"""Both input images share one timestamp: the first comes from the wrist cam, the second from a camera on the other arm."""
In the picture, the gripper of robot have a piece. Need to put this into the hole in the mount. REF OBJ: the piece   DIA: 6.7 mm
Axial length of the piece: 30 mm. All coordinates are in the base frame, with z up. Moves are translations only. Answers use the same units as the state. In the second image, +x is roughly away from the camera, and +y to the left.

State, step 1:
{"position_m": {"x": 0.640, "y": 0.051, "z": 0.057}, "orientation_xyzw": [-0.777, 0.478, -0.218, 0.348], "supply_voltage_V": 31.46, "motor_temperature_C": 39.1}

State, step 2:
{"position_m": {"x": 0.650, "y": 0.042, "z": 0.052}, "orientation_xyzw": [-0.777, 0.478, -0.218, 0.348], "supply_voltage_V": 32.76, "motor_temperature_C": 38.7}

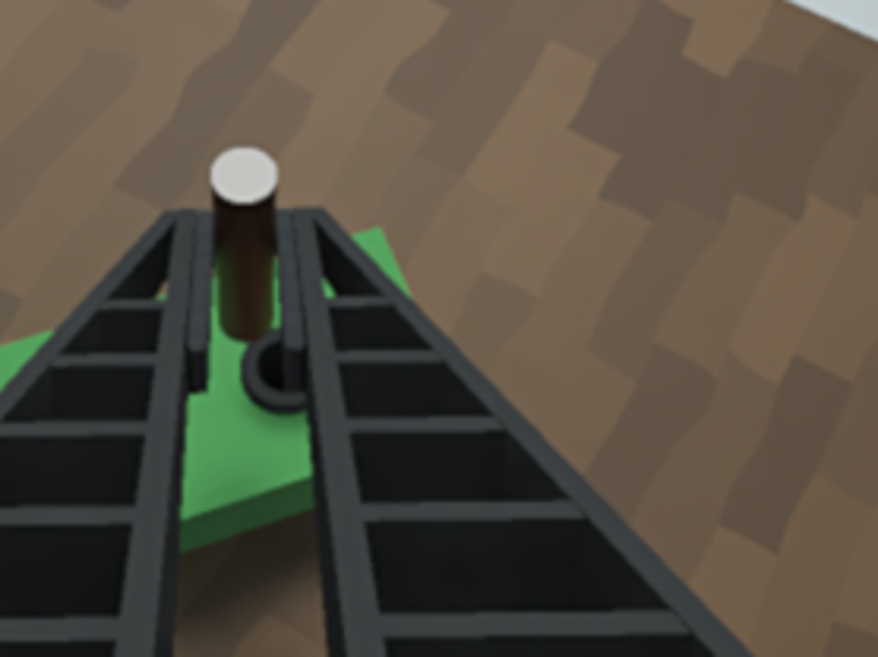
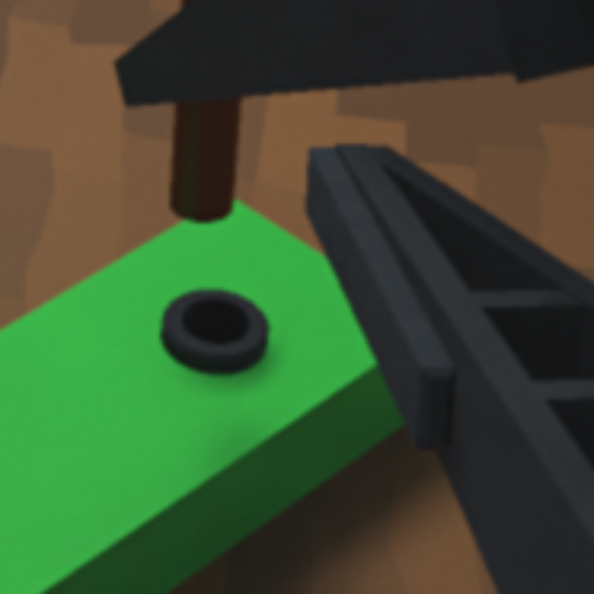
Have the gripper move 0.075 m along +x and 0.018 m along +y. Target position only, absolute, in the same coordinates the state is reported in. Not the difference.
{"x": 0.725, "y": 0.060, "z": 0.052}
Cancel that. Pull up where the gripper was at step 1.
{"x": 0.640, "y": 0.051, "z": 0.057}
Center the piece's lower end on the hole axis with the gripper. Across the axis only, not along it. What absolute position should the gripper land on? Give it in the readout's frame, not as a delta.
{"x": 0.654, "y": 0.038, "z": 0.052}
